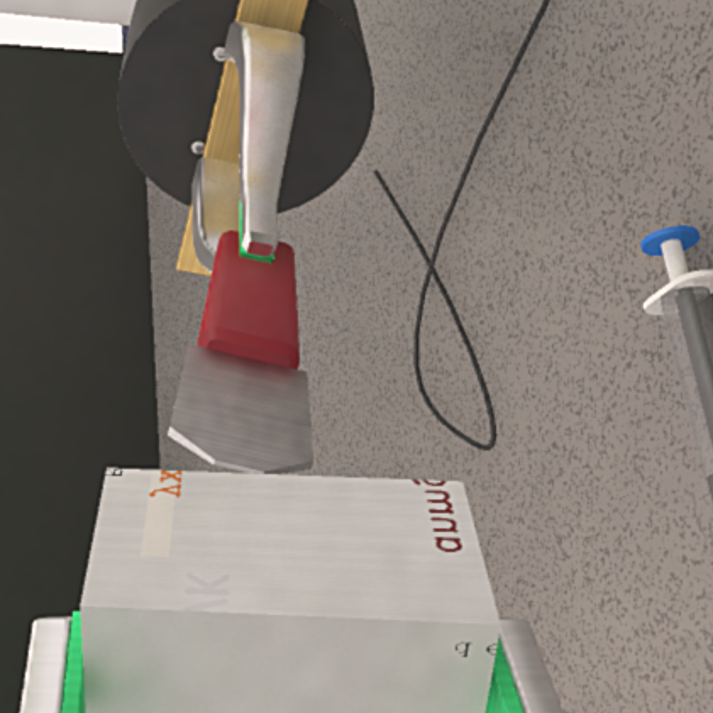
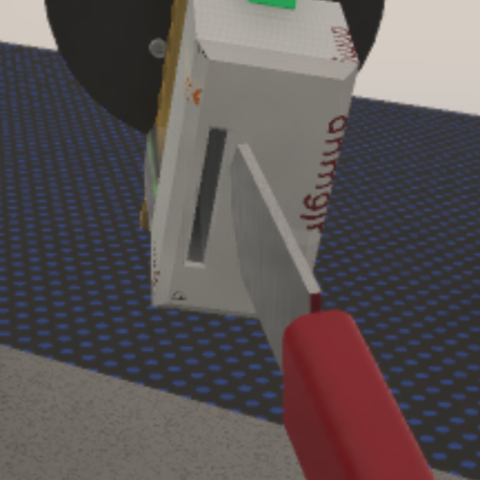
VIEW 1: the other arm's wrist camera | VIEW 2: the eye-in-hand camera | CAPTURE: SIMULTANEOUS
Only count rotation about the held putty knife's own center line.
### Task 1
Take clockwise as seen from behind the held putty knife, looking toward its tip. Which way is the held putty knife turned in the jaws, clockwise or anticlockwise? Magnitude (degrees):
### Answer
clockwise, 1°
